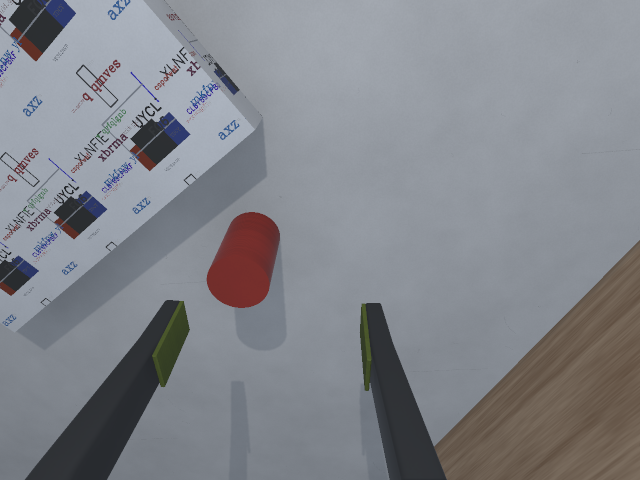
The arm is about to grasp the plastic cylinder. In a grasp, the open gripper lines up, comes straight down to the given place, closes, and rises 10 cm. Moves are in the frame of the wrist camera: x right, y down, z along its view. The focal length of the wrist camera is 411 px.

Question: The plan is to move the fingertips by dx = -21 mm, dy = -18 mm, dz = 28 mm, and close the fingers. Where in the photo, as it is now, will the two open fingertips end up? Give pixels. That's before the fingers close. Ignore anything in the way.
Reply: (162, 266) and (311, 268)

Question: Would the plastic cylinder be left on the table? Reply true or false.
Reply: true

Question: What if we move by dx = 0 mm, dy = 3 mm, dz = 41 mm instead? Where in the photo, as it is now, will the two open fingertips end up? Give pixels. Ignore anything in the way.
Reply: (213, 305) and (352, 307)

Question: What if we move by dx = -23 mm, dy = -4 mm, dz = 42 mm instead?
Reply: (168, 292) and (306, 293)

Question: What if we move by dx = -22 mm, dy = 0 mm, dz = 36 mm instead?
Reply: (167, 302) and (309, 304)

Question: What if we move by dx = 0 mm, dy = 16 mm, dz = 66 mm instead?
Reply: (224, 321) and (348, 323)
